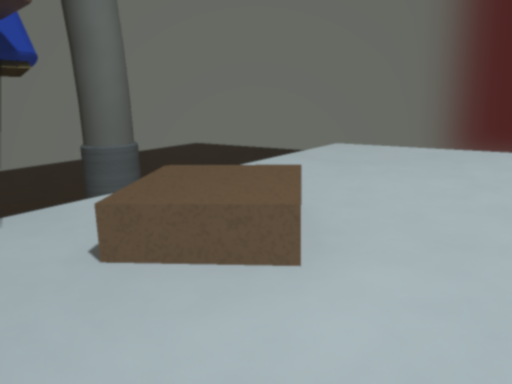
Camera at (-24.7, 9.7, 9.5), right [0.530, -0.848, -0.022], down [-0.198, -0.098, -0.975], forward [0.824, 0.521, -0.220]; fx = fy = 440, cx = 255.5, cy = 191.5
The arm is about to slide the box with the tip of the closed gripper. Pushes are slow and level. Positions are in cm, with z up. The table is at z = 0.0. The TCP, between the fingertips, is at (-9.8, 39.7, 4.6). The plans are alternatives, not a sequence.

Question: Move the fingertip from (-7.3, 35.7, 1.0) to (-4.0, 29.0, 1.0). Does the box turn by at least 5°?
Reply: Yes.

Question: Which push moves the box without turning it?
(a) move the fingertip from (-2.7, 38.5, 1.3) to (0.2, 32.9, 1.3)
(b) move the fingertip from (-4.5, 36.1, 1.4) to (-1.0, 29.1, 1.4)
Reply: (b)
